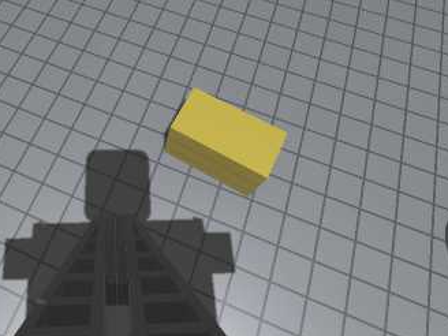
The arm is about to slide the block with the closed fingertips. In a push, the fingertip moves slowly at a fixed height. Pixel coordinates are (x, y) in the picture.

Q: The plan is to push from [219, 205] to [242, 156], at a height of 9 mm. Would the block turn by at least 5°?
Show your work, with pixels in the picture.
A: In the picture, it goes mostly up.
The center of mass is at [221, 142]. Projected to the push's height, it's at [217, 148].
The push's line passes right of the center of mass.
Pushing up, right of the center of mass, turns it counterclockwise.
Answer: Yes
